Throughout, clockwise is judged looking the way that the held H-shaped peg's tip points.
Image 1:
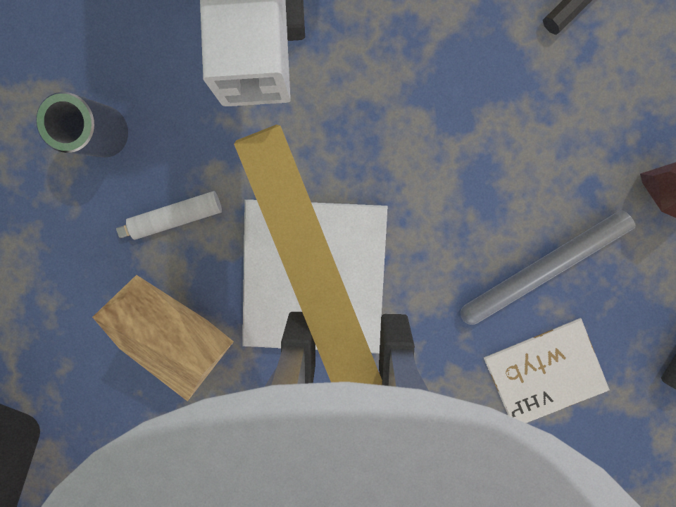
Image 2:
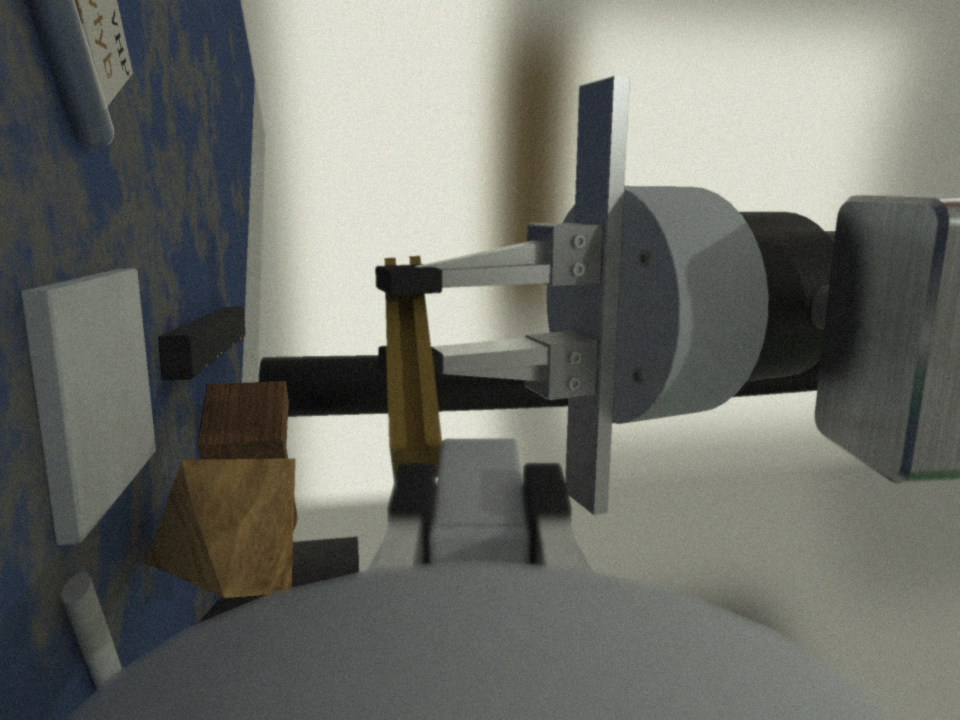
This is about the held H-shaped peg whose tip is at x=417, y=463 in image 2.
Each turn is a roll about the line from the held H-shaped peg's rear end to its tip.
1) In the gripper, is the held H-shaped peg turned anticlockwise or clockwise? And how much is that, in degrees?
4° clockwise

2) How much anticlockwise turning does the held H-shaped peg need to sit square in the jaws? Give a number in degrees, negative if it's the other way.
4
